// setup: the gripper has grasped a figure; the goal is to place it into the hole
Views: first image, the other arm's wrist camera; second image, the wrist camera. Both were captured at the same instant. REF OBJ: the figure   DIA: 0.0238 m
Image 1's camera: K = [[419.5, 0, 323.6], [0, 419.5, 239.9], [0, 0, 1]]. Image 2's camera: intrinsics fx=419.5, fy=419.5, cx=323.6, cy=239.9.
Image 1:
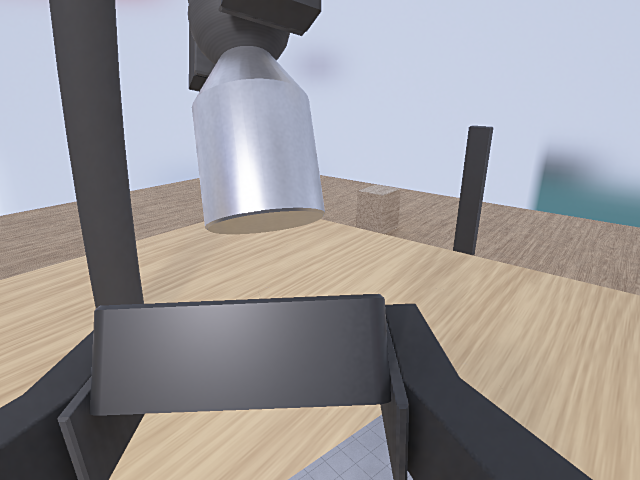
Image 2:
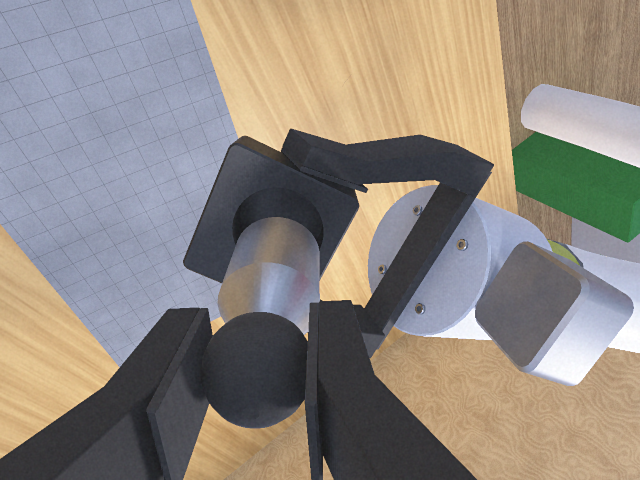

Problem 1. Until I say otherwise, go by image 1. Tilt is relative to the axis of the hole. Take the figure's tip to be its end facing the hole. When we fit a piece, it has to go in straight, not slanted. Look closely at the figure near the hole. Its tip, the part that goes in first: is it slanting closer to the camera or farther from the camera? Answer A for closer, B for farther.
B

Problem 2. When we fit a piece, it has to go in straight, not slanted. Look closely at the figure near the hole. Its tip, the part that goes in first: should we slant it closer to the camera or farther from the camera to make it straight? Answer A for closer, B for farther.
A

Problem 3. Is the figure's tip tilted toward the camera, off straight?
No.

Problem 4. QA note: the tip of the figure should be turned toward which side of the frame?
Left

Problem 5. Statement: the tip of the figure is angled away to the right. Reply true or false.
true

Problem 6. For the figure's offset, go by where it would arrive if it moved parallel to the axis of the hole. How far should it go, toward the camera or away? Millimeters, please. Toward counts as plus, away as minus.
-2 mm

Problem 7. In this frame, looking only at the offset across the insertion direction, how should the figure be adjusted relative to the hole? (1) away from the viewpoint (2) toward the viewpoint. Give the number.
1
